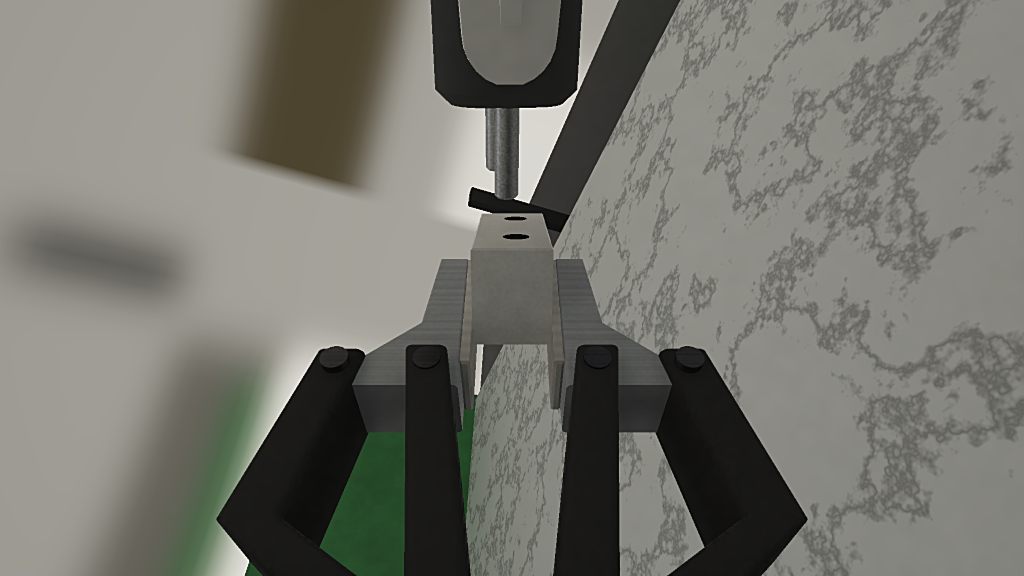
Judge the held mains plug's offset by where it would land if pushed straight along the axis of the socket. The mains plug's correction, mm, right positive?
3.0 mm

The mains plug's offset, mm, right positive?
-3.0 mm

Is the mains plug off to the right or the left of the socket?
It's off to the left.

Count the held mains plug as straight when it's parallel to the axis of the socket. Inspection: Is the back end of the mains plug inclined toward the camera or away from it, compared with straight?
The back end is inclined 10° toward the camera.

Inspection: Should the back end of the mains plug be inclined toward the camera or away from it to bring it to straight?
The back end should be inclined 10° away from the camera.
